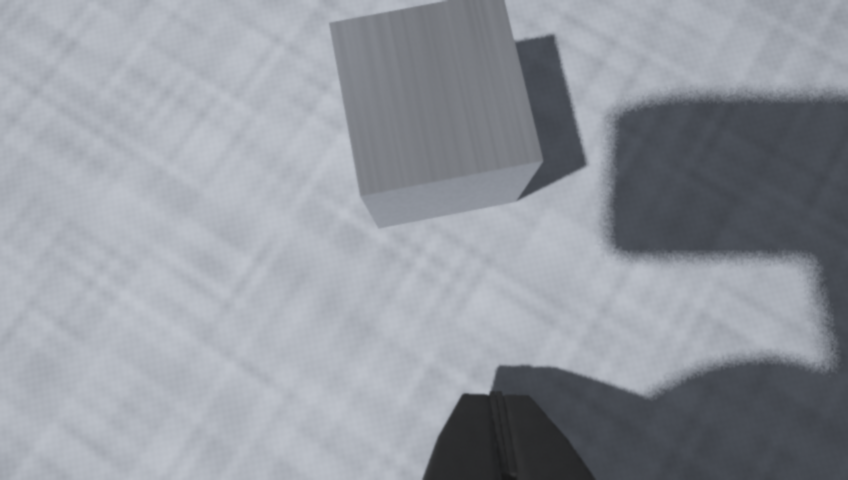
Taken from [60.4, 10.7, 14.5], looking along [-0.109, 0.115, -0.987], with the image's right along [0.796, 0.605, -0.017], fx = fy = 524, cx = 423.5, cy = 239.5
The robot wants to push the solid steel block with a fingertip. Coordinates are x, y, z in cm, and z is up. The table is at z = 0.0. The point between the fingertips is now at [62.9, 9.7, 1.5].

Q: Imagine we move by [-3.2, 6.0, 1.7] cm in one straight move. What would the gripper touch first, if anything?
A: The solid steel block
